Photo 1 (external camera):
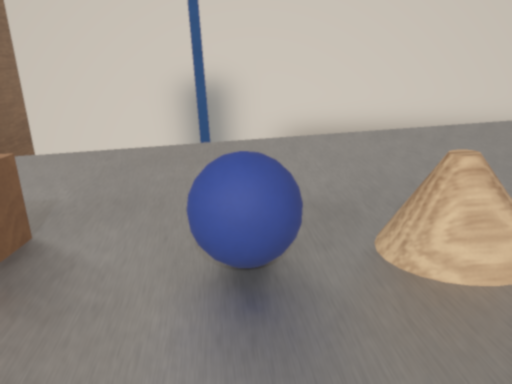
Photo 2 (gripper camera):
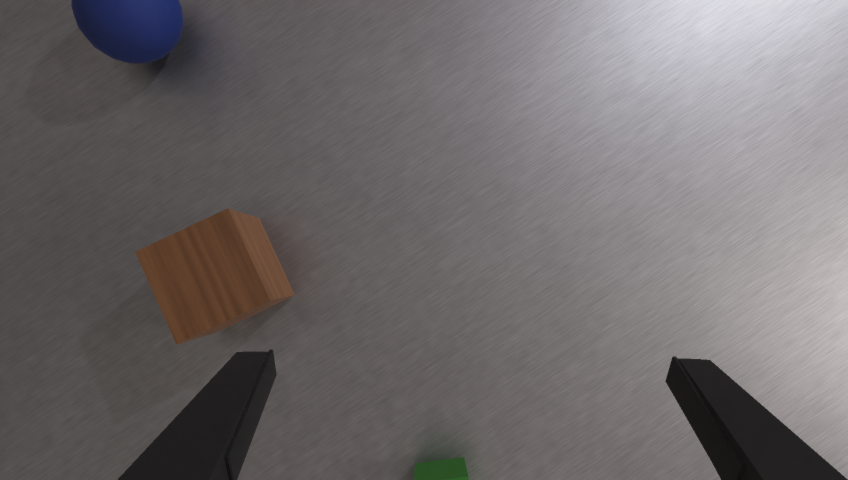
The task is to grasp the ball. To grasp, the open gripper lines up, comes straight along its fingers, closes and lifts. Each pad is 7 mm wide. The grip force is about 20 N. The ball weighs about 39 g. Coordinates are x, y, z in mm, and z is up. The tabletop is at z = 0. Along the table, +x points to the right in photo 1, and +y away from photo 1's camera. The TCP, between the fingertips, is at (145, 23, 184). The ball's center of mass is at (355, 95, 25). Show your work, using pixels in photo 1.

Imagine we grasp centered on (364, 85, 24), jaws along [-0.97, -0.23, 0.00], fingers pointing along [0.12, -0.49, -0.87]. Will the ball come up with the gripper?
Open fingertips: (167, 230) and (354, 205)
Their height above the table: 24 mm
Way in: clear.
The fingers overlap it by 31 mm from their tips.
Width at the pads: 47 mm
Once gripped, the pads press on it about 20° from head-on.
Weight: about 39 g
Center of mass: (245, 209)
The pads can hold that.
Answer: Yes.
